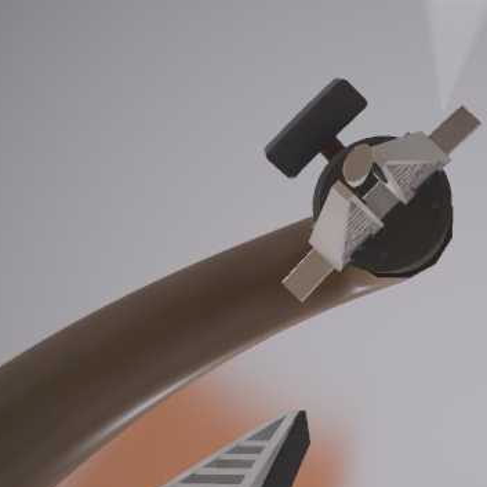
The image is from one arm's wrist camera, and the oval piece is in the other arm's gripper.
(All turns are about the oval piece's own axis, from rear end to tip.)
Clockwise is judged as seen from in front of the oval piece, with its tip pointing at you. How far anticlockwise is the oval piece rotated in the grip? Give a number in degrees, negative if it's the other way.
16
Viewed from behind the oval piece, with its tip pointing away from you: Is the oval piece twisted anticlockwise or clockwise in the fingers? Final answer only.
Clockwise
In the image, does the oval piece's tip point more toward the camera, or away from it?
Toward
